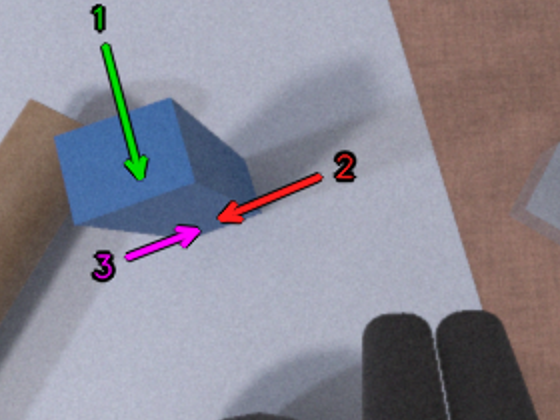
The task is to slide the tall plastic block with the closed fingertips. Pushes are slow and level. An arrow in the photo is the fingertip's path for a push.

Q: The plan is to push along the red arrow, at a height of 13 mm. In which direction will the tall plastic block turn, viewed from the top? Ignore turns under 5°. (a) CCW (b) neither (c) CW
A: c
